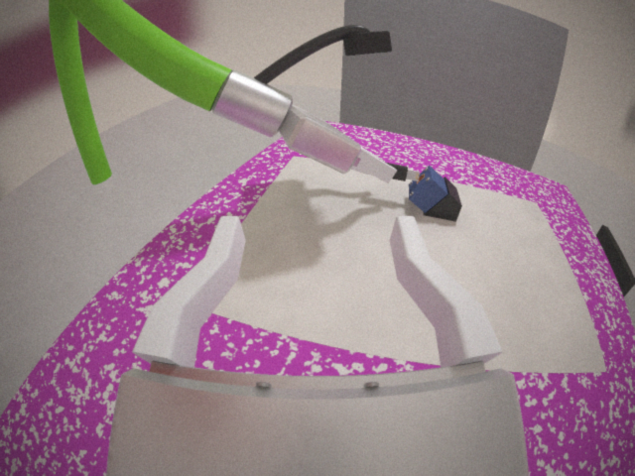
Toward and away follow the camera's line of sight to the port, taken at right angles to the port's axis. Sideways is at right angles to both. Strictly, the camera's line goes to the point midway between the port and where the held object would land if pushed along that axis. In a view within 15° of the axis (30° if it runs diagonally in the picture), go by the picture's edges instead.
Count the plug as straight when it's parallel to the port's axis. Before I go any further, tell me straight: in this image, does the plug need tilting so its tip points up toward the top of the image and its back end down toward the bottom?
No
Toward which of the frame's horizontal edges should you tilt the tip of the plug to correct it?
Toward the bottom edge
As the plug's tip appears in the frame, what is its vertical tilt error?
Tip tilted up
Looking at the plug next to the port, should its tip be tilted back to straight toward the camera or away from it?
Its tip should be tilted back away from the camera.
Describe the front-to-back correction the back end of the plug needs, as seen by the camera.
Leaning toward the camera
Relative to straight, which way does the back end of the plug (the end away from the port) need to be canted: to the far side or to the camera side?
Camera side
